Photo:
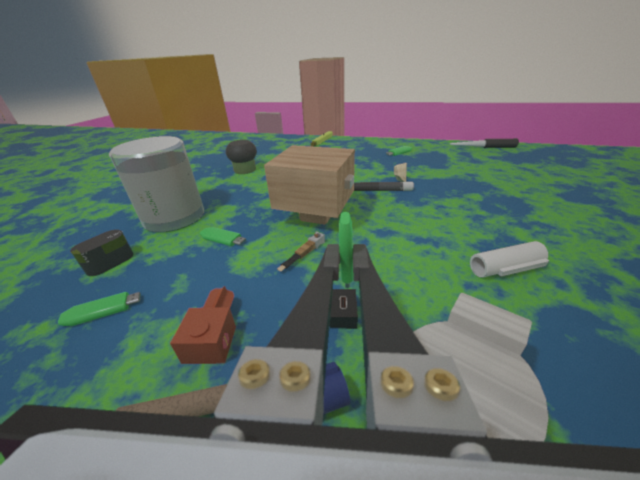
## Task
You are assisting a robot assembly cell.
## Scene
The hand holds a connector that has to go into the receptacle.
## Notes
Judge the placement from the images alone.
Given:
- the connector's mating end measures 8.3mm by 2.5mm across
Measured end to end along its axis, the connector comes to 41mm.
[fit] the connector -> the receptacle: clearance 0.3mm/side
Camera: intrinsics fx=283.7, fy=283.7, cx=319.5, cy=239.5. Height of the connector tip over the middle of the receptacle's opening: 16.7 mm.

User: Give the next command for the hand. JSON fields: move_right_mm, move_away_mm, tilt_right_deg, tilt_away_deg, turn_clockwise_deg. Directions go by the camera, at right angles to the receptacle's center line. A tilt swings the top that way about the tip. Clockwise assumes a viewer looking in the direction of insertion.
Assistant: {"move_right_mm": -2.2, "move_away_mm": 1.8, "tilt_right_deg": 2, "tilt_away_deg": 6, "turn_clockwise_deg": -2}

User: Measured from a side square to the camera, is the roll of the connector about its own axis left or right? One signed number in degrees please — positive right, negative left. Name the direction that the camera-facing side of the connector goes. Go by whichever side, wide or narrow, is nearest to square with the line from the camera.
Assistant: -2

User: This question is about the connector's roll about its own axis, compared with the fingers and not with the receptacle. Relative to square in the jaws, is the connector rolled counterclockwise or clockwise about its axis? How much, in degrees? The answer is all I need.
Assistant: 0°
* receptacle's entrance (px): [343, 302]
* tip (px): [347, 282]
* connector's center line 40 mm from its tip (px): [345, 220]
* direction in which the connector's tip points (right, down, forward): [0.09, 0.75, 0.65]
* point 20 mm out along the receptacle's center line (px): [343, 275]
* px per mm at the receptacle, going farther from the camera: 1.3
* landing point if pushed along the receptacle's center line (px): [347, 304]
